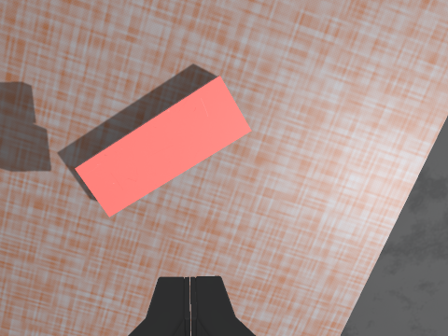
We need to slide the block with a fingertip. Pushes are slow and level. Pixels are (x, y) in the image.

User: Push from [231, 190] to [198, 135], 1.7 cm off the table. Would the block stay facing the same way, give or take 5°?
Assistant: No
